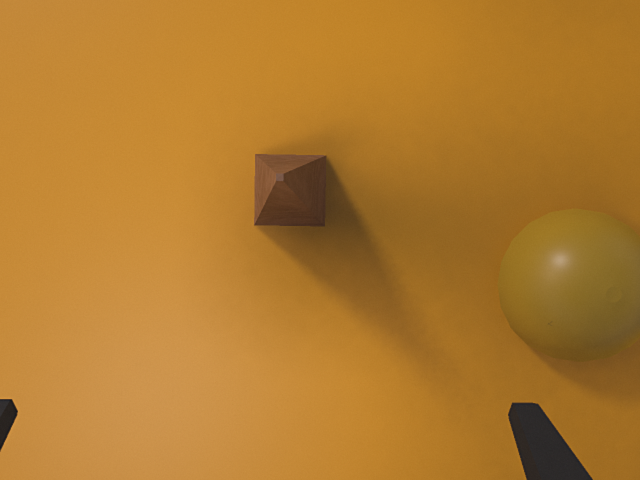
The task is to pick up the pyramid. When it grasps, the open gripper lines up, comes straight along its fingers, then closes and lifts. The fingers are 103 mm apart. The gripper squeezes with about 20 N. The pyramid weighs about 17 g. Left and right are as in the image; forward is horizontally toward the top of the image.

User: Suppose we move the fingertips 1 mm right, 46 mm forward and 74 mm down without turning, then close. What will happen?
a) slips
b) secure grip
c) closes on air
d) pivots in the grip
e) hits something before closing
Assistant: c
